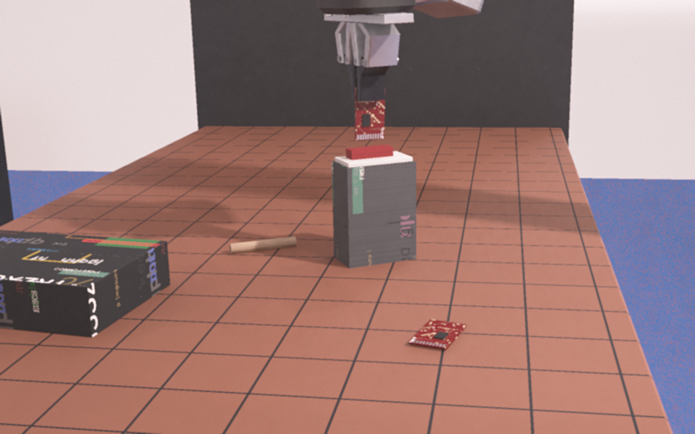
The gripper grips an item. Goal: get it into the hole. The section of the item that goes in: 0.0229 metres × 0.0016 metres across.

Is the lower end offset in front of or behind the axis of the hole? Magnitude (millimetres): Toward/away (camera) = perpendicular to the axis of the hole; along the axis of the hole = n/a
Hard to tell from this view: somewhere between 3 mm in front and 15 mm behind. I'd look again from closer, or from another side.
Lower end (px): x=369, y=139
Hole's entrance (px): x=369, y=147
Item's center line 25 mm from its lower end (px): x=370, y=105
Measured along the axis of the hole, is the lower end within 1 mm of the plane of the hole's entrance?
No
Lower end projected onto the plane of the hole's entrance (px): x=369, y=147
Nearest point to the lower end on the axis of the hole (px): x=369, y=139
